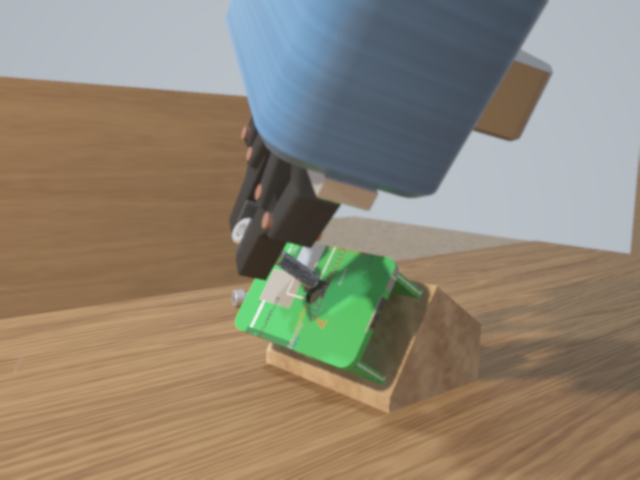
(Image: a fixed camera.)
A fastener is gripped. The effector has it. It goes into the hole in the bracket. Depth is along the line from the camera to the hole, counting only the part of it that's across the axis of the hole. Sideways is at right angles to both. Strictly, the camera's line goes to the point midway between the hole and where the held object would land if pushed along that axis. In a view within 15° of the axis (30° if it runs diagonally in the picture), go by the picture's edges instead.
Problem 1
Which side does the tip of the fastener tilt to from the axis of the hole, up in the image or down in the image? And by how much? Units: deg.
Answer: Down, 1 degree

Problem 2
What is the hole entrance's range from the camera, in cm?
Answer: 23.5 cm

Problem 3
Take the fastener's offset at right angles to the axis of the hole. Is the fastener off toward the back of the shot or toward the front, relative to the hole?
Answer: Toward the back

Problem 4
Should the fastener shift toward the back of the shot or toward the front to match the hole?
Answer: Toward the front

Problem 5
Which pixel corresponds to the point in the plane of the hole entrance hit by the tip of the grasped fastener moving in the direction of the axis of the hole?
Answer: (313, 281)

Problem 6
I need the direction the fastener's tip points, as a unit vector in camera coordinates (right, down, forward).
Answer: [0.61, 0.50, 0.62]

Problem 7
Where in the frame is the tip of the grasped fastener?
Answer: (312, 281)

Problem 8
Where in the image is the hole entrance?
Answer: (313, 294)

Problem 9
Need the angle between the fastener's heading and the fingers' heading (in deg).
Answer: 65 degrees

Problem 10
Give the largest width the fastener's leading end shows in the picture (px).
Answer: 16 px

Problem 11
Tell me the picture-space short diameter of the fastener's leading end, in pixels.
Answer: 10 px

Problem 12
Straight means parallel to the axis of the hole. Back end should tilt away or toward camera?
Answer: toward

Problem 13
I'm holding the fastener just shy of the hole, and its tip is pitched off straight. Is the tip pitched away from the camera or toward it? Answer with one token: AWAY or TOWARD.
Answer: TOWARD

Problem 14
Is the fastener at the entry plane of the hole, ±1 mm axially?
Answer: Yes

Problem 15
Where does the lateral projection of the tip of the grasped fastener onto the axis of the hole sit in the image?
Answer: (312, 294)

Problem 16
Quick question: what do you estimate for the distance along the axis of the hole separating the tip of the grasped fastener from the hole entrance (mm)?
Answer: 0.2 mm
